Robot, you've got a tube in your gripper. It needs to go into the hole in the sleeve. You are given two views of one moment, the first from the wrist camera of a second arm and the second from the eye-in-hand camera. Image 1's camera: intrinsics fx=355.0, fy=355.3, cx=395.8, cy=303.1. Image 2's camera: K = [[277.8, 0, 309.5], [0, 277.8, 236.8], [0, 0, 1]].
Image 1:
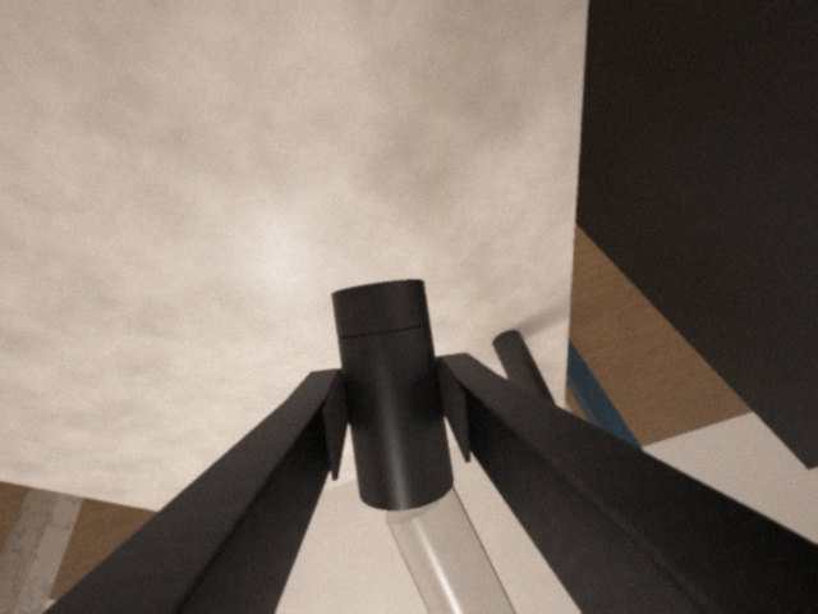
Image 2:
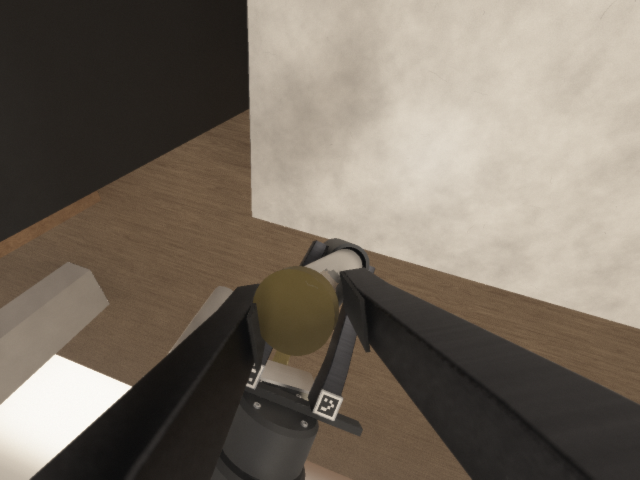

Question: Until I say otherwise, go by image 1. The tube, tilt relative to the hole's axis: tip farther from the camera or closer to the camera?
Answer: farther

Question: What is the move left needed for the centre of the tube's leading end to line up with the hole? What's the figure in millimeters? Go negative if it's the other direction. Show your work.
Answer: Tip at (417, 496), hole at (406, 483)
Gap along the axis ≈ 3.6 mm
Pushed straight in, it lands at (415, 484)
Its miss has a component of 8.8 px right
Scale that way ≈ 3.34 px/mm
Offset = 8.8 / 3.34 = 2.6 mm
=> 2.6

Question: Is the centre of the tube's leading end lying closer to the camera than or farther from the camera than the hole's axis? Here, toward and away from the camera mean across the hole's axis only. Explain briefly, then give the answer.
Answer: Image 1: tip at (417, 496), hole at (406, 483)
Image 2: tip at (345, 265), hole at (348, 264)
Let g be the gap along the axis, d the offset away from image 1's camera, and s the offset to the right in image 1
s ≈ 2.6 mm
In image 1 it looks 3.8 mm out along the axis: 0.91 g - 0.42 d + 0.01 s = 3.8
In image 2 it looks 1.8 mm across the axis (down is positive): -0.97 d + 0.22 s = 1.8
Solving: g = 3.6 mm, d = -1.3 mm
=> closer
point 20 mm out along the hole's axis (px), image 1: (416, 551)
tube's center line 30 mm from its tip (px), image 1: (465, 598)
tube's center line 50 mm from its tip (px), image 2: (328, 280)
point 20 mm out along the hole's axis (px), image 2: (355, 269)
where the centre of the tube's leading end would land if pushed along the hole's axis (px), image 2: (344, 264)

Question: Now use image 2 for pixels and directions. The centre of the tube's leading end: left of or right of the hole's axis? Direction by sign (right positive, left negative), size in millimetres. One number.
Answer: -2.9

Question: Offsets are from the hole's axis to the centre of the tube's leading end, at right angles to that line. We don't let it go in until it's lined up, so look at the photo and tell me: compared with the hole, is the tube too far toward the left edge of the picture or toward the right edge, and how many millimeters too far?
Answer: Toward the left edge, 2.9 mm

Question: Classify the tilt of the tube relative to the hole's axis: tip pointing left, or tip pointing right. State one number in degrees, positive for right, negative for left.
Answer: 20
